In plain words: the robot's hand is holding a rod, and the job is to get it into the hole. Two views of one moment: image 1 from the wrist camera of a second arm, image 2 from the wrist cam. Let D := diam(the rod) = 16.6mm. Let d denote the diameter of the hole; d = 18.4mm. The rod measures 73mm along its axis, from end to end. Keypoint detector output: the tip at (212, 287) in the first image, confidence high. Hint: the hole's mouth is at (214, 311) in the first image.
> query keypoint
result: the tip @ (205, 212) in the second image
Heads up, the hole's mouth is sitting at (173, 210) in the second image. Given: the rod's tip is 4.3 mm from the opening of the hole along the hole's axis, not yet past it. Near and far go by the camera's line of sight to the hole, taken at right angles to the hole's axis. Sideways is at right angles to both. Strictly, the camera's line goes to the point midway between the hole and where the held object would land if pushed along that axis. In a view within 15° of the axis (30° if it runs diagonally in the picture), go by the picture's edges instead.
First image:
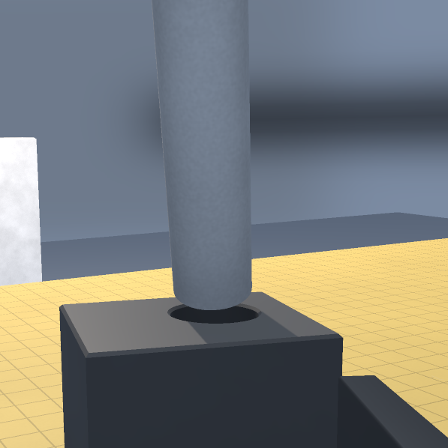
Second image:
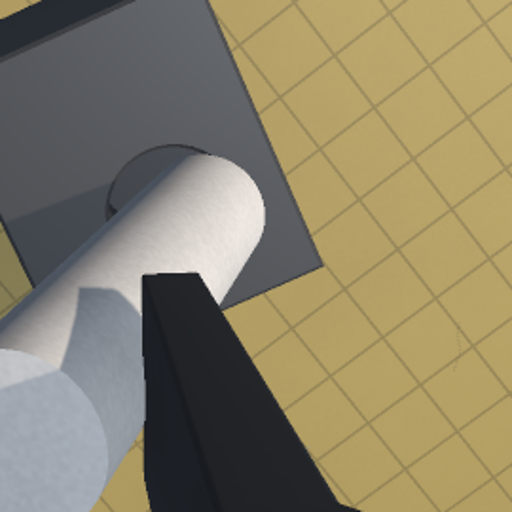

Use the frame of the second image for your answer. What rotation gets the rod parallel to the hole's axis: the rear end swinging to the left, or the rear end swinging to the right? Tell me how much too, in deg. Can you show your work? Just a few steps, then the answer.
Tip at (205, 212)
50 mm back along its center line: (97, 342)
If it were straight, that would be at (283, 350)
The difference has a component of 162.7 px to the left
At about 9.95 px/mm, that's 162.7 / 9.95 = 16.4 mm
Its rear end leans asin(16.4 / 50) = 19° that way, so its tip points to the right
Final answer: 19° right
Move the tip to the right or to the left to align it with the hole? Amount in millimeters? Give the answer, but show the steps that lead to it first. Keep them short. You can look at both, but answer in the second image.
Tip at (205, 212), hole at (173, 210)
Gap along the axis ≈ 4.3 mm
Pushed straight in, it lands at (201, 204)
Its miss has a component of 27.7 px to the right
Scale that way ≈ 6.97 px/mm
Offset = 27.7 / 6.97 = 4.0 mm
Final answer: 4.0 mm left
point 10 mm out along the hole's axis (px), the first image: (214, 264)
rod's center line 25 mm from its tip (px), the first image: (207, 181)
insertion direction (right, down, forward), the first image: [0.02, 0.98, 0.18]
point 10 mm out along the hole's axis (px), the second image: (182, 230)
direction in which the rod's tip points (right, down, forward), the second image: [0.35, -0.18, 0.92]
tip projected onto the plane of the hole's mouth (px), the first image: (212, 307)
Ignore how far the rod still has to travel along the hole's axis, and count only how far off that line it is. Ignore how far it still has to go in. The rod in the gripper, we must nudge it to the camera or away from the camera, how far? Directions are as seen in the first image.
To the camera, 4.1 mm.
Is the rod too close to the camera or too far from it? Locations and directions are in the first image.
Too far
